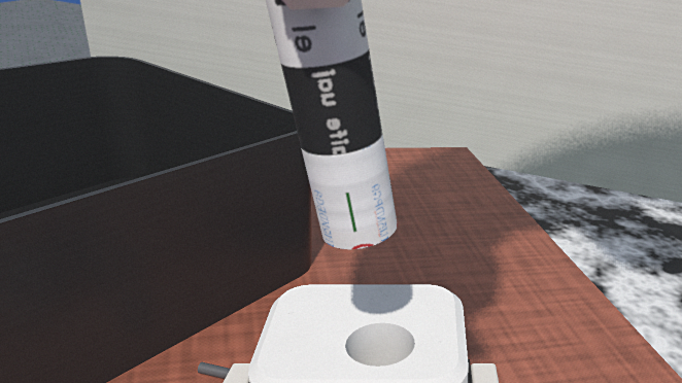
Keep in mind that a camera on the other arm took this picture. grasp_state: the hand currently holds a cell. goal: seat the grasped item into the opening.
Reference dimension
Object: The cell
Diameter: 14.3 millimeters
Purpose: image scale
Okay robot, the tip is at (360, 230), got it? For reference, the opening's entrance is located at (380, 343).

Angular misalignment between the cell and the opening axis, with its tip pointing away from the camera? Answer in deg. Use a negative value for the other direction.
1
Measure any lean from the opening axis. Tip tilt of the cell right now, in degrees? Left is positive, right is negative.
-7°
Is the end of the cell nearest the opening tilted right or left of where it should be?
right
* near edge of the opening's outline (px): (381, 366)
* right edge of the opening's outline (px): (414, 341)
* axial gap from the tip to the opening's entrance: 27.1 mm
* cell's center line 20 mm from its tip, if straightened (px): (353, 128)
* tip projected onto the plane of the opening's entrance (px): (367, 343)
